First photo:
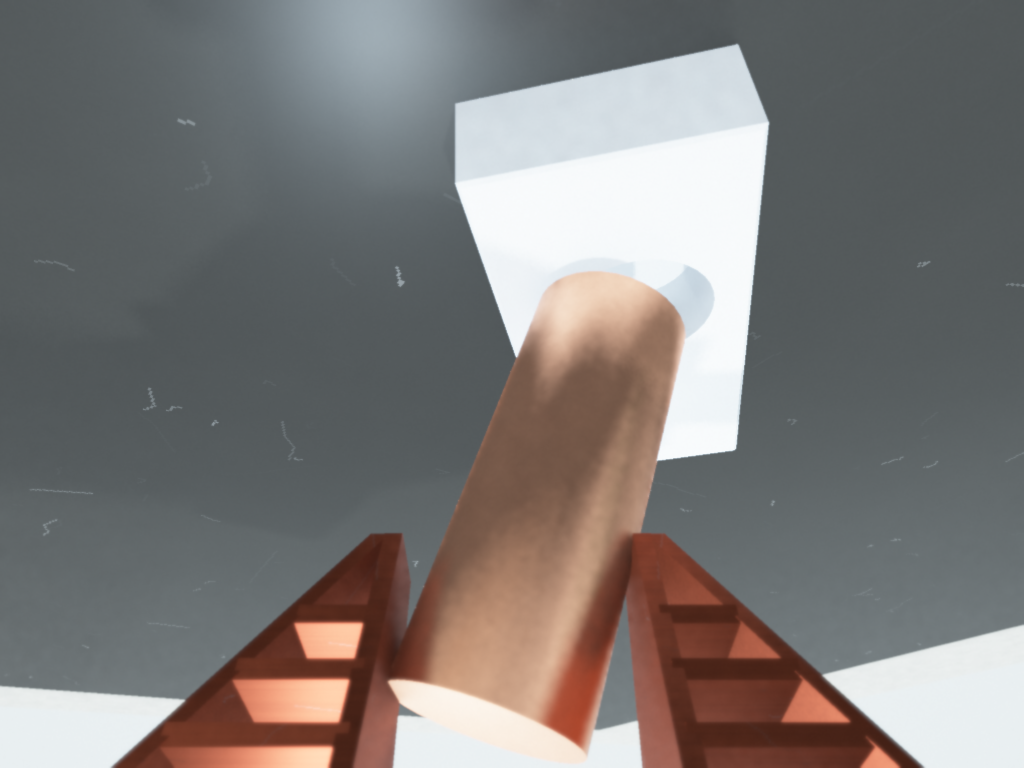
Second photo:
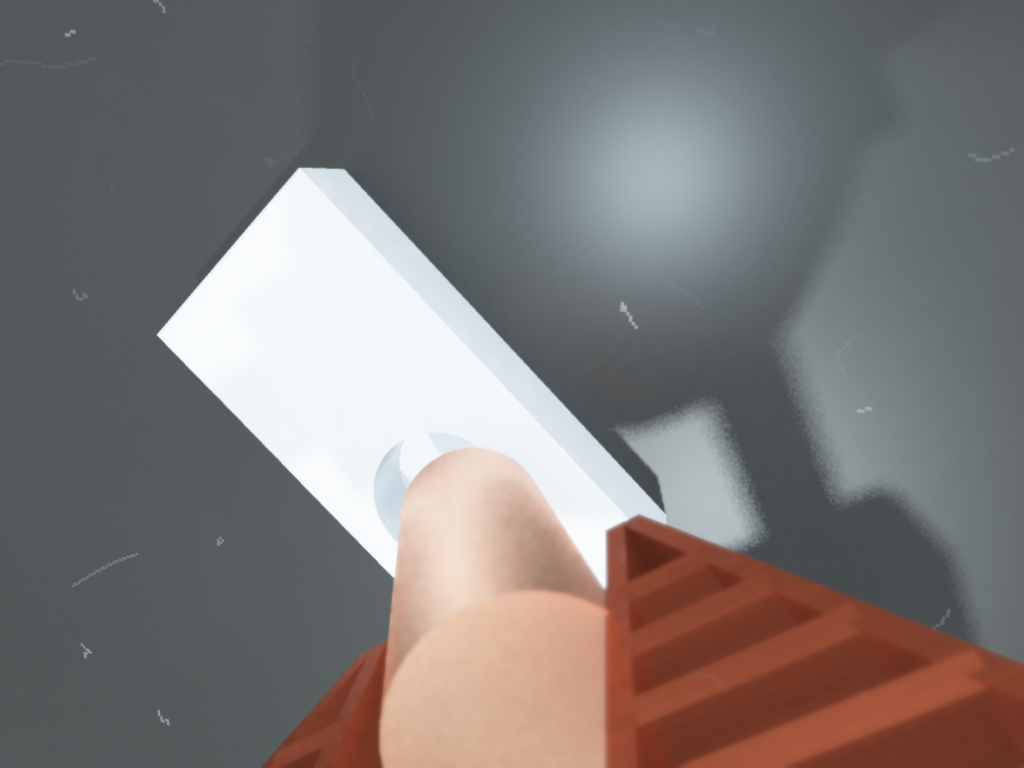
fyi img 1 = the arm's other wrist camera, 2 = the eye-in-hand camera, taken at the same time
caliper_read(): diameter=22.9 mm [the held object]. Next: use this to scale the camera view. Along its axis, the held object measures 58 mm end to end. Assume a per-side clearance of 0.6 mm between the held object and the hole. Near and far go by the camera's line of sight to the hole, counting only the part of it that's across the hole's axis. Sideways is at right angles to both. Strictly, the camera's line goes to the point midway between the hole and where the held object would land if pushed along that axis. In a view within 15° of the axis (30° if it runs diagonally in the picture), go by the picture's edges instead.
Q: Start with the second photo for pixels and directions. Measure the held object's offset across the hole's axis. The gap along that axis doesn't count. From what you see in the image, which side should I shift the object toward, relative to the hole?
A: The left
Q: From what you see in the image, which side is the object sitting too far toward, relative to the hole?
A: The right
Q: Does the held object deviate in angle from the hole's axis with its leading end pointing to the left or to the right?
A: Left
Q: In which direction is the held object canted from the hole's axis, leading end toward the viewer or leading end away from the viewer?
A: Away
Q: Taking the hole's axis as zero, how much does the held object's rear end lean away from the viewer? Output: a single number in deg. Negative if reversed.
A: -18
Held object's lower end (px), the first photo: x=609, y=326
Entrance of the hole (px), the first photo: x=639, y=311
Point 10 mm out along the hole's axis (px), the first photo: x=648, y=361
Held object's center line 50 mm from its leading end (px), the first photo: x=507, y=648
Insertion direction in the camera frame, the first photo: [-0.05, -0.82, 0.57]
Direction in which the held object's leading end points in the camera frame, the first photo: [0.30, -0.77, 0.56]
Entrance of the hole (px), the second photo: x=440, y=499
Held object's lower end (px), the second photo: x=472, y=518
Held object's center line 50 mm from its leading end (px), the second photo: x=512, y=677
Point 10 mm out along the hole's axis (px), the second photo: x=422, y=526
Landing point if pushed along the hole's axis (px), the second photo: x=481, y=502
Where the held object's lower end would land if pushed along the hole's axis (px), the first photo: x=605, y=297
